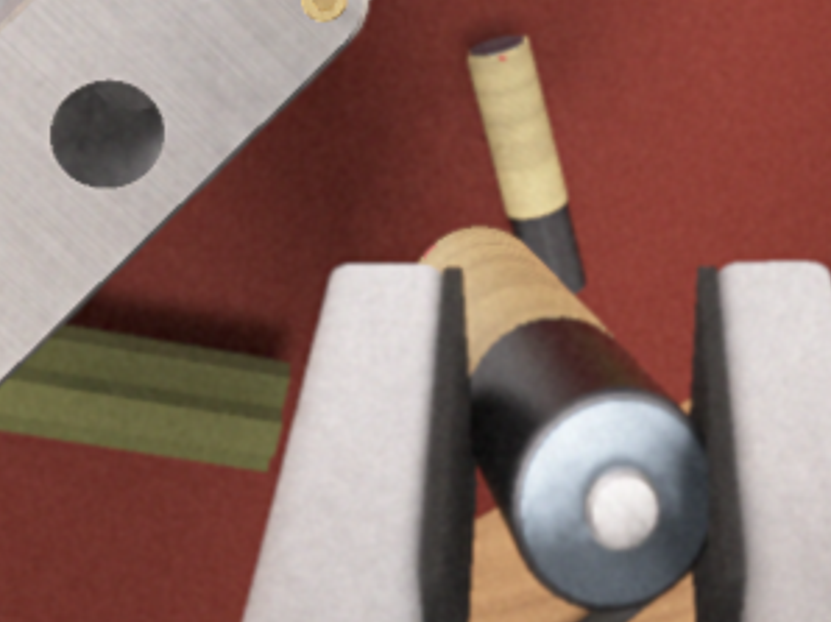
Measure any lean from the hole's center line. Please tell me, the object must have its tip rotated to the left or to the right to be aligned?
To the right.
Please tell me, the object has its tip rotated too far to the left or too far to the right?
Too far to the left.
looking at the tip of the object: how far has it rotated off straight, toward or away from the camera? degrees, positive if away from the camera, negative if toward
+10°
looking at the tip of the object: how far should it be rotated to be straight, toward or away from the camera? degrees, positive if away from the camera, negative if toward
-10°
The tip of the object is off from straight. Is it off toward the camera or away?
away
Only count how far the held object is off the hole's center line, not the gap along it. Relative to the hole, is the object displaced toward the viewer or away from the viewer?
Toward the viewer
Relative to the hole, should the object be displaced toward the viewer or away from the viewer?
Away from the viewer
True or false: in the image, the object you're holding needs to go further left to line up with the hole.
True
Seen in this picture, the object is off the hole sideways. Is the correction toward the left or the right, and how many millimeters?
Toward the left, 32 mm
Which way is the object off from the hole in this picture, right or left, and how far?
Right, 32 mm
